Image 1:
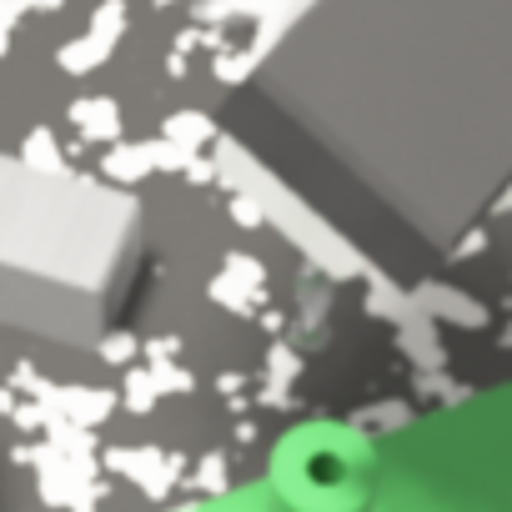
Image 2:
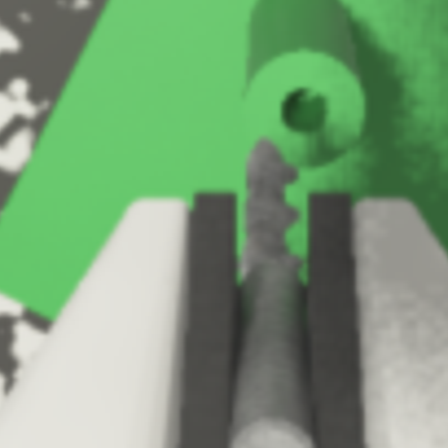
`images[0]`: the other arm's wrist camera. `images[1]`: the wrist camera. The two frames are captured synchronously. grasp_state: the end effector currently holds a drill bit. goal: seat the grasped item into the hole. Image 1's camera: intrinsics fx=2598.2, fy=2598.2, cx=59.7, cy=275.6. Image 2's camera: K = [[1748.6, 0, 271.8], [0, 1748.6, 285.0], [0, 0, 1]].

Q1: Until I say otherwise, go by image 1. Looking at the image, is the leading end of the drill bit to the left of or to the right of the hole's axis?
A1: Left
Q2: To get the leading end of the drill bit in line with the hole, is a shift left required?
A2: No
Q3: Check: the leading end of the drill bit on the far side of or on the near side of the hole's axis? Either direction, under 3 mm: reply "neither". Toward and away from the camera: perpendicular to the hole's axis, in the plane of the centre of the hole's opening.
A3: neither
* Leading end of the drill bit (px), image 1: (305, 341)
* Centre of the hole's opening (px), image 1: (325, 468)
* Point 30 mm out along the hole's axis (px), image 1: (350, 312)
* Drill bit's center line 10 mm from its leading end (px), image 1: (313, 283)
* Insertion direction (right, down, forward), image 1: [0.01, 0.54, 0.84]
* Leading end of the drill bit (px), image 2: (272, 160)
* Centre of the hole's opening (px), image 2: (304, 111)
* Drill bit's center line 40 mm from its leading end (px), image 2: (272, 366)
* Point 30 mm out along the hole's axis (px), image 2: (311, 211)
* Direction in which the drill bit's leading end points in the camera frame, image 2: [0.00, -0.34, 0.94]
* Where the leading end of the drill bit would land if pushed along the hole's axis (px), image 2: (272, 81)
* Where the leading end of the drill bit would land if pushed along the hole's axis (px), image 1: (287, 474)
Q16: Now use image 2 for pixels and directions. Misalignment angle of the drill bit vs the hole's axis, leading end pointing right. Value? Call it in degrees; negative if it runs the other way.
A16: 0.0
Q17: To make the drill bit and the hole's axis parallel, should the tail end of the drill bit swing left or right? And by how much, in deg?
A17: 0.0°
